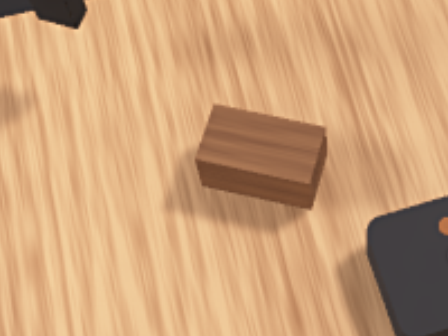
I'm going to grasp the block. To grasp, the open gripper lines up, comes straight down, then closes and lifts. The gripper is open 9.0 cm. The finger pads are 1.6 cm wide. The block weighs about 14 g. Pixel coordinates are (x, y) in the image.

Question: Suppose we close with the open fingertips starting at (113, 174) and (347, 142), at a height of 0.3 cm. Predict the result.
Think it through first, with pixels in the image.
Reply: Way in: clear.
The fingers overlap it by 2.0 cm from their tips.
Width at the pads: 4.7 cm
Once gripped, the pads press on it about 10° from head-on.
Weight: about 14 g
Center of mass: (262, 157), 0.6 cm horizontally from the middle of where it's gripped
The pads can hold that.
Answer: It's held firmly, and lifts cleanly.
